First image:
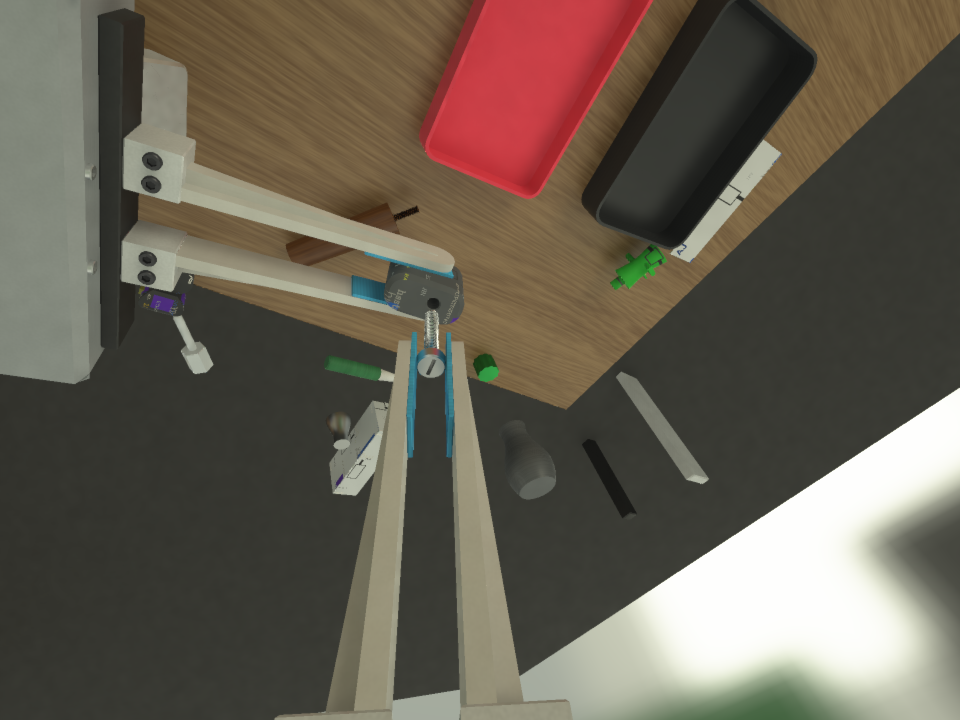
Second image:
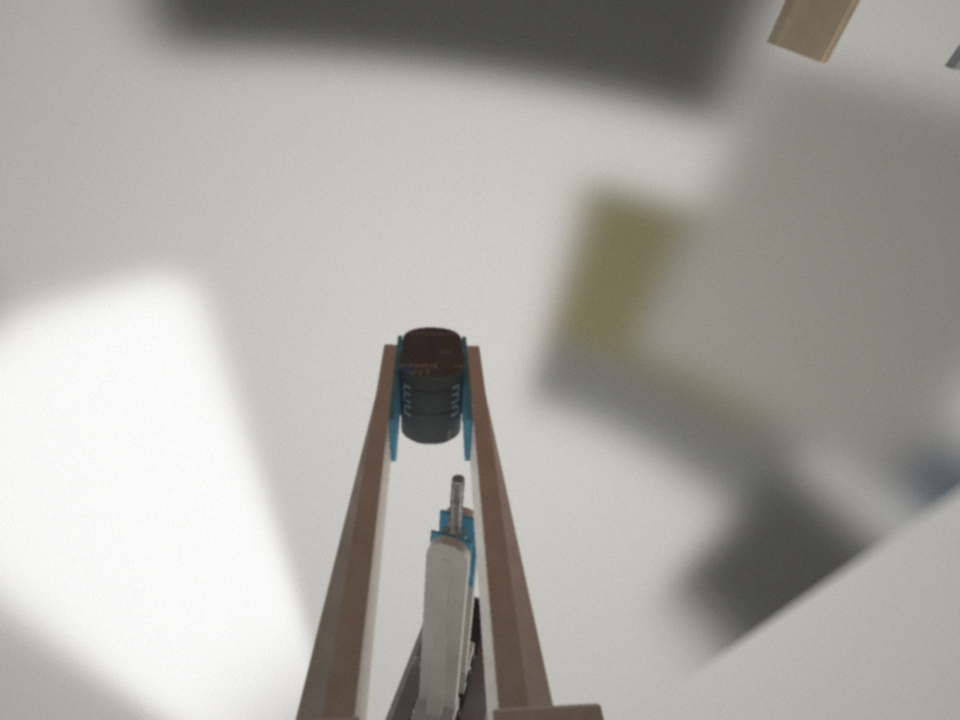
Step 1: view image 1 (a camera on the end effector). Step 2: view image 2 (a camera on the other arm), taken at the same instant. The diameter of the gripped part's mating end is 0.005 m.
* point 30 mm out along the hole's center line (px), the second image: x=431, y=478
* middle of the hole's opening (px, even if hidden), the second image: x=432, y=410
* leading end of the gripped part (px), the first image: x=431, y=315

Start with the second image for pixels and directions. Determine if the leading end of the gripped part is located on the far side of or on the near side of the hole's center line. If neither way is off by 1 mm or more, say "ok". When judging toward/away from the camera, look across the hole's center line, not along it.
near side

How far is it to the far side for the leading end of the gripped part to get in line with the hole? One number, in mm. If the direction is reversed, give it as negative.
3.3
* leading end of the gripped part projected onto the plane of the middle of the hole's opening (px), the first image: x=432, y=281
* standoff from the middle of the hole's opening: 26.8 mm

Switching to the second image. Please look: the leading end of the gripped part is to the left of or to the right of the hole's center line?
right

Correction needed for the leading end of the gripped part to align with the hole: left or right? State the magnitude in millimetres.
left, 9.8 mm

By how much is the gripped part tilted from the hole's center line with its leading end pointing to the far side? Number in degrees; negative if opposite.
-1

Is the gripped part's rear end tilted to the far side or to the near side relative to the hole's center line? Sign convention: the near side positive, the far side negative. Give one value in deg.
-1
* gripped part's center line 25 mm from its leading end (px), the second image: x=454, y=528
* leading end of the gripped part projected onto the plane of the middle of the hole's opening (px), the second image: x=461, y=416
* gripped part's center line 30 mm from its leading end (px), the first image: x=431, y=365
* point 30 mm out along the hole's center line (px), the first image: x=431, y=343
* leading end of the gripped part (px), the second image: x=458, y=478
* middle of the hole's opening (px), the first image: x=433, y=304
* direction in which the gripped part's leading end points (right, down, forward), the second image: [0.08, -0.88, -0.47]

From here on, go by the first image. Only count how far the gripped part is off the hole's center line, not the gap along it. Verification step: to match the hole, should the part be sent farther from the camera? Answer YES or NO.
YES

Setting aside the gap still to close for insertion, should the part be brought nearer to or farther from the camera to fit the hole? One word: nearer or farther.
farther
